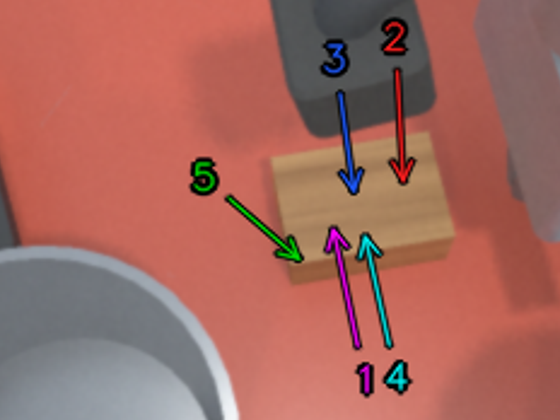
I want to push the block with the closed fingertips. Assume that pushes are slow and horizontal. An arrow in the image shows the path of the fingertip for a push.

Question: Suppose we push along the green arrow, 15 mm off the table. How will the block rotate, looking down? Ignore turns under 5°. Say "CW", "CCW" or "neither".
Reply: CCW
